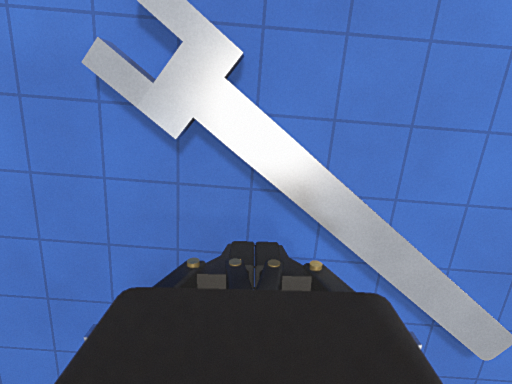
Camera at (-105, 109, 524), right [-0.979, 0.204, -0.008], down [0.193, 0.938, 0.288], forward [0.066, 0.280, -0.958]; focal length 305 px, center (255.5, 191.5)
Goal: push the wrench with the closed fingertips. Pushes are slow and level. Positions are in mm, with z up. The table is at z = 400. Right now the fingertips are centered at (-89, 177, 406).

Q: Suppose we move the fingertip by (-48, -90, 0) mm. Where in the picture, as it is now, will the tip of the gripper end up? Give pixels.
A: (337, 15)

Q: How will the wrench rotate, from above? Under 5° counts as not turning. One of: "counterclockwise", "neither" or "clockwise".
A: clockwise
